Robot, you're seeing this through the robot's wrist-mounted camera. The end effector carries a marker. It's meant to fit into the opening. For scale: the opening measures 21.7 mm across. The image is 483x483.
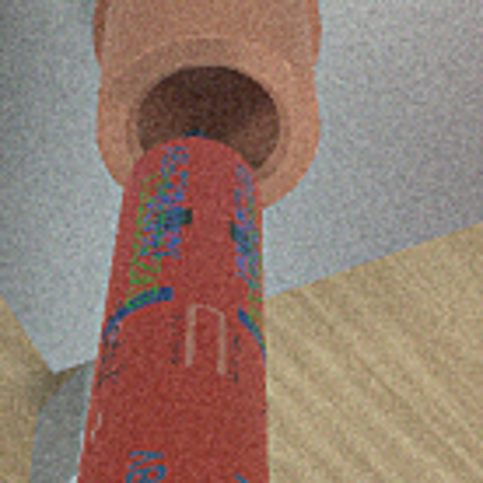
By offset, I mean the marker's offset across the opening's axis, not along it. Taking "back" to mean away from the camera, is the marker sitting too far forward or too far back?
too far forward

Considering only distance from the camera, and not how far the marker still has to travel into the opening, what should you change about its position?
Move it farther from the camera

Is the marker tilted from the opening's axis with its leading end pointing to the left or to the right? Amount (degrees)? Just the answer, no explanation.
right, 1°

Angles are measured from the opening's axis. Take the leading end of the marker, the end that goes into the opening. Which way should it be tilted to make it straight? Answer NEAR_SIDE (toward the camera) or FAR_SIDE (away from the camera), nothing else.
NEAR_SIDE

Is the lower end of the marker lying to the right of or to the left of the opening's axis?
left

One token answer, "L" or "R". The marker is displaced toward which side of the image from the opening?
L
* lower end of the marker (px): [196, 133]
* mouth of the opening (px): [208, 132]
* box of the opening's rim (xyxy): [136, 71, 280, 191]
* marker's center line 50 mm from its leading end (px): [186, 293]
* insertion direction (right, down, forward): [-0.05, -0.55, 0.83]
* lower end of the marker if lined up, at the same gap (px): [208, 139]
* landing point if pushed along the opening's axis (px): [196, 127]
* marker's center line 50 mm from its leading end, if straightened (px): [196, 355]
